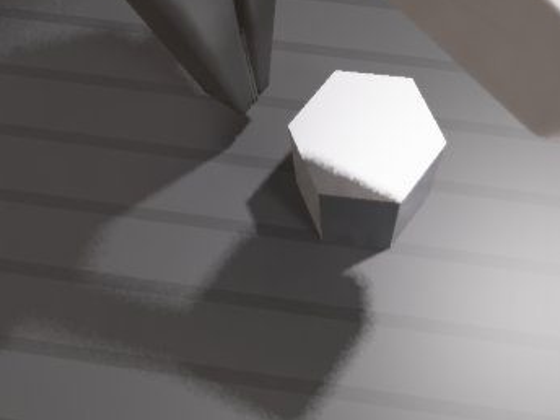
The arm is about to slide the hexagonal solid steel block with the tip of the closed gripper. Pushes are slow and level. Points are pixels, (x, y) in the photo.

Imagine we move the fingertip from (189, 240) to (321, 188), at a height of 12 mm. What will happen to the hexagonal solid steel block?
It slides along with almost no turn.
